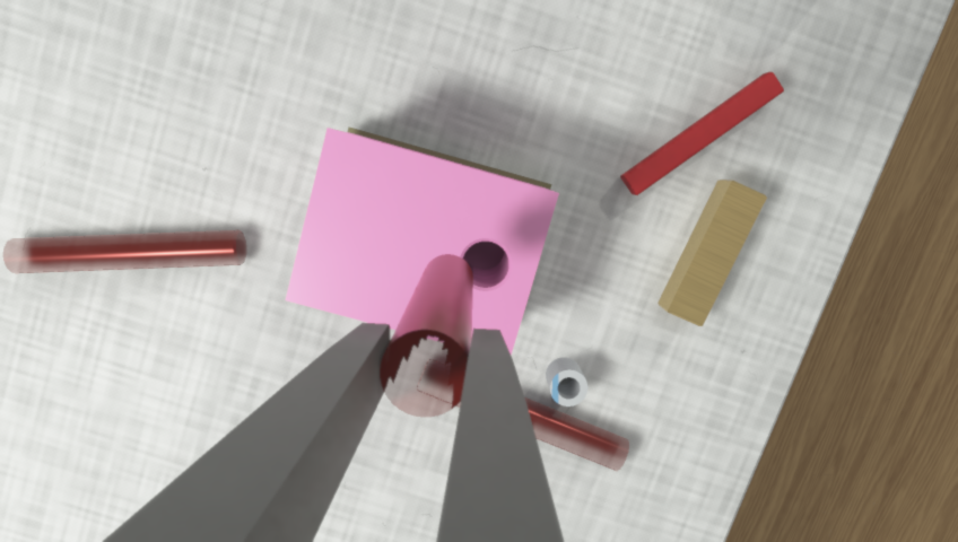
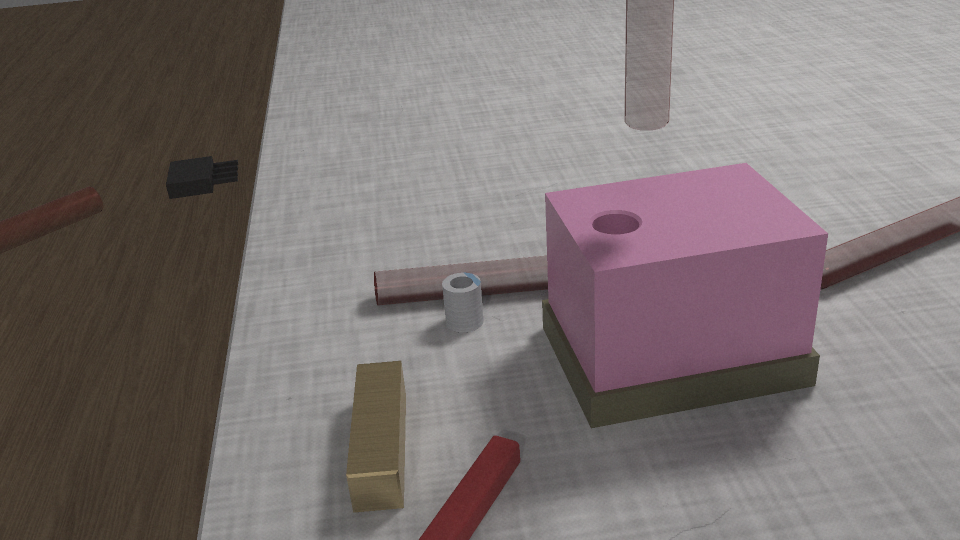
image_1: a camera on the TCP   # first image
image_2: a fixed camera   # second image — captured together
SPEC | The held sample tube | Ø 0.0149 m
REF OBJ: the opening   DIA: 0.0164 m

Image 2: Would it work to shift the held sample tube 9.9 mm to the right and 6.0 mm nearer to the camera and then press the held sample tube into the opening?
Not yet. That move goes the wrong way. Move the held sample tube 9.9 mm to the left and 6.0 mm nearer to the camera. Then push it straight in.
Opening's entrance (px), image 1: [485, 264]
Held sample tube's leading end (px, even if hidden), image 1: [448, 278]
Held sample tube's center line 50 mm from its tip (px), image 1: [439, 314]
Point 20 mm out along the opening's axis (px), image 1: [486, 273]
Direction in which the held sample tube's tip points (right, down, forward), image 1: [-0.01, -0.15, 0.99]
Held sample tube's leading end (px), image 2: [646, 123]
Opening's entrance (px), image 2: [615, 221]
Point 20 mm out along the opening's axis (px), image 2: [616, 169]
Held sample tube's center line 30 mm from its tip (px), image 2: [649, 34]
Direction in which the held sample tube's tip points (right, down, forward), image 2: [0.07, 0.86, 0.51]
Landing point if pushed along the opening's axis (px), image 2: [644, 214]
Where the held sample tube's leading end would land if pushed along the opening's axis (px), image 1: [452, 262]
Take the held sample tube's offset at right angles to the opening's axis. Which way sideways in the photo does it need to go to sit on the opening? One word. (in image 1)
right
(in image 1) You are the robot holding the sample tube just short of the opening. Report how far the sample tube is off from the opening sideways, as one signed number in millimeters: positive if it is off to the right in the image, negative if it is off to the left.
-11.5 mm
